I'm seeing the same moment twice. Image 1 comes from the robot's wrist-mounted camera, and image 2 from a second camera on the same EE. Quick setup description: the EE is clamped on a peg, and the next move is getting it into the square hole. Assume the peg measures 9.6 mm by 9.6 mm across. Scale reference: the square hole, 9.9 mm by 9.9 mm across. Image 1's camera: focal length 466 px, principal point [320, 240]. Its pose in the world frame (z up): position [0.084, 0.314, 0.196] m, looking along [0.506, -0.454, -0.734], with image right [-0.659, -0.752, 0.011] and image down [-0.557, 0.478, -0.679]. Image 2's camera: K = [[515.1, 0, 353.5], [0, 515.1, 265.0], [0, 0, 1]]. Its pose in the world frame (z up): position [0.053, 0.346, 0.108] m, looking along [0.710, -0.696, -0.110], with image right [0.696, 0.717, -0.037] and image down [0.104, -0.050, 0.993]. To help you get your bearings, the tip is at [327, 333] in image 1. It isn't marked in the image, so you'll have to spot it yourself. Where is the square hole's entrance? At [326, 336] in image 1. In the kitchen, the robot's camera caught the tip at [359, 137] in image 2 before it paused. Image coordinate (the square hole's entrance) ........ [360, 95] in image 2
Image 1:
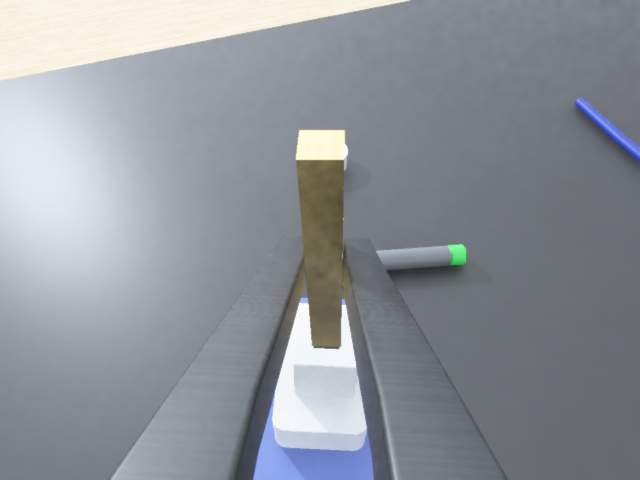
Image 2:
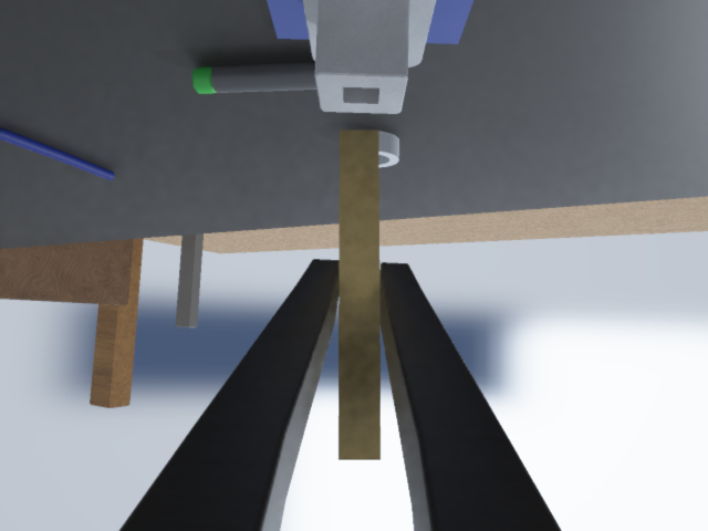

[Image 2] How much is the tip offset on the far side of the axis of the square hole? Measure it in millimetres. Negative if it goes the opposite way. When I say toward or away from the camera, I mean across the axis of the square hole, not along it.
-7.4
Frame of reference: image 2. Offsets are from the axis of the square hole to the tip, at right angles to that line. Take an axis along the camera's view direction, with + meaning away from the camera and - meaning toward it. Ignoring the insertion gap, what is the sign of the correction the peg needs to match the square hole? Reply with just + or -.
+
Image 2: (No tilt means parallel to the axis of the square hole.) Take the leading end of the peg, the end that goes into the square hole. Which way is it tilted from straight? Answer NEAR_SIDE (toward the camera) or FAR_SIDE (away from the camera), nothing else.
FAR_SIDE
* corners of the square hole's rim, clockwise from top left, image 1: [314, 324], [340, 325], [340, 349], [312, 348]
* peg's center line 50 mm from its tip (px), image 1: [323, 233]
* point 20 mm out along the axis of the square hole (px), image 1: [328, 305]
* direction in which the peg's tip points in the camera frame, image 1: [0.03, 0.65, 0.76]
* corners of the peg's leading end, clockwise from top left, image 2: [339, 129], [378, 129], [377, 144], [340, 144]
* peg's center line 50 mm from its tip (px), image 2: [359, 335]
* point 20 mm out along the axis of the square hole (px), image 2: [358, 167]
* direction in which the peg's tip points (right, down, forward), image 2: [0.00, -0.99, 0.15]
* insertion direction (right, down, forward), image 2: [0.04, -0.99, 0.11]
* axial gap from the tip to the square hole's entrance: 14.5 mm
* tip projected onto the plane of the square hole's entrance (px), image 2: [361, 83]
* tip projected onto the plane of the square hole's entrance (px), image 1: [326, 355]
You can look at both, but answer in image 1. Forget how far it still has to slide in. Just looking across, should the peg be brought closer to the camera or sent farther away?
farther away
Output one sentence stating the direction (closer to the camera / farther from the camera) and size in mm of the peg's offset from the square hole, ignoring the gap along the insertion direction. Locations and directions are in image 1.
The peg is 7.4 mm closer to the camera.
